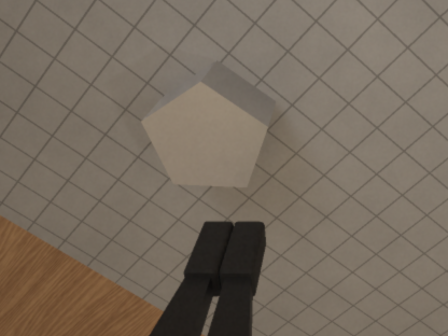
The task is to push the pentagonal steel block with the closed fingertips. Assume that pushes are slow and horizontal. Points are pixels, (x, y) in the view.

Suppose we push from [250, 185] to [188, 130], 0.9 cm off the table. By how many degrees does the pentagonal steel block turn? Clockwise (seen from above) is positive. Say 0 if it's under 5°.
24
